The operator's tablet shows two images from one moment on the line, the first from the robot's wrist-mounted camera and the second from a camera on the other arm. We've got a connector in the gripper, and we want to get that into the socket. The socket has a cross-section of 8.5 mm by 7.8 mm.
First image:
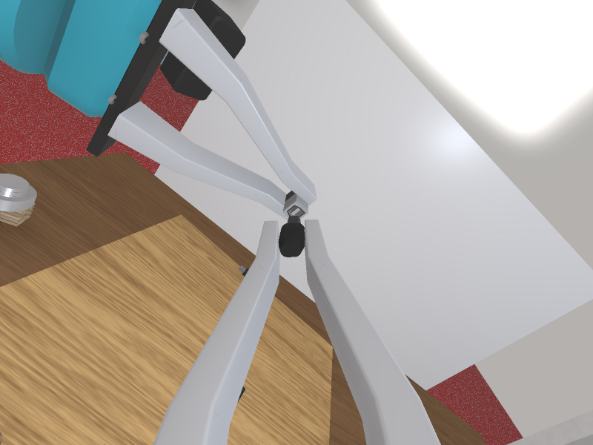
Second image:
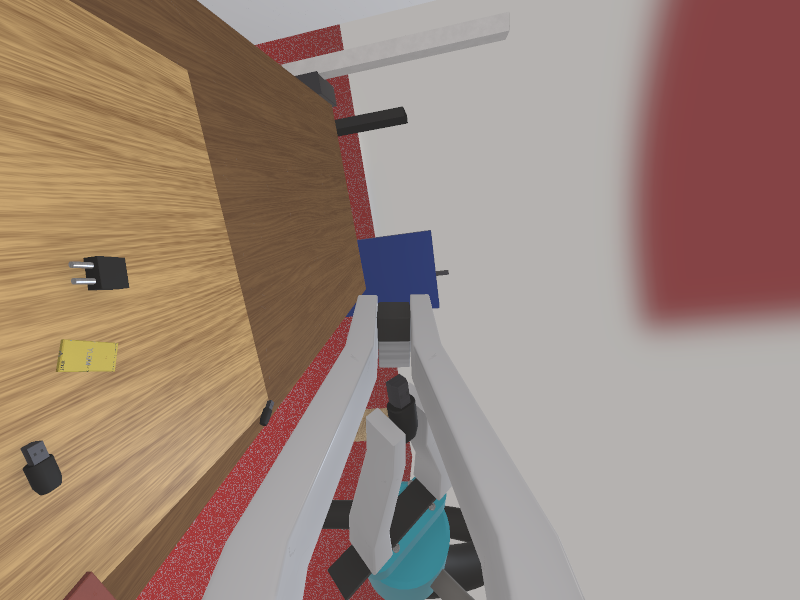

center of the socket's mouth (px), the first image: (295, 212)
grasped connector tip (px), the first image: (294, 221)
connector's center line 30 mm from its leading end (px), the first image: (291, 247)
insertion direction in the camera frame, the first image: [0.06, -0.57, 0.82]
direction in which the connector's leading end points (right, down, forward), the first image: [0.04, -0.44, 0.90]
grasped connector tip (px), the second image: (397, 381)
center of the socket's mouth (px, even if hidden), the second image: (394, 357)
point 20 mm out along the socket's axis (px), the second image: (395, 391)
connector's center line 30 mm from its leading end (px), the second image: (405, 430)
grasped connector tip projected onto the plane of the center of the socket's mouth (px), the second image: (397, 359)
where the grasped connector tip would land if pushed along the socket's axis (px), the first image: (295, 210)
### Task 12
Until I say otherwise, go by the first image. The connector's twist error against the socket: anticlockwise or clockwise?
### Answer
The twist error is clockwise.
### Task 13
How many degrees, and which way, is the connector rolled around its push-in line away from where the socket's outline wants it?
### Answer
39° clockwise.
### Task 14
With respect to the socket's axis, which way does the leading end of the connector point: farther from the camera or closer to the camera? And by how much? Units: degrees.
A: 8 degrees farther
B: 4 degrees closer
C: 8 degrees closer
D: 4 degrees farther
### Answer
A
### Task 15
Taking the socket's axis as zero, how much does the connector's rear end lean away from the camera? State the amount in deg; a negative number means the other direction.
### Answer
-8
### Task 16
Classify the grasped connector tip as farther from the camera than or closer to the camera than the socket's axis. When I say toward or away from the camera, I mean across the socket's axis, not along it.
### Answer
closer
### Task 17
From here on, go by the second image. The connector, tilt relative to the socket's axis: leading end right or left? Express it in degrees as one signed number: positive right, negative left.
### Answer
-6
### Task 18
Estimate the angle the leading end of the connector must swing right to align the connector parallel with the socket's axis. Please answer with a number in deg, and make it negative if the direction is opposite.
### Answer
6
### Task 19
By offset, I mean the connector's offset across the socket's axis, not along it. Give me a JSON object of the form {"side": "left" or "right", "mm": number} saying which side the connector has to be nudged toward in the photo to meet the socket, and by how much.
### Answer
{"side": "left", "mm": 1.2}
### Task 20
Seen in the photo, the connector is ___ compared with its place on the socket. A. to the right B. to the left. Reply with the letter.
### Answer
A
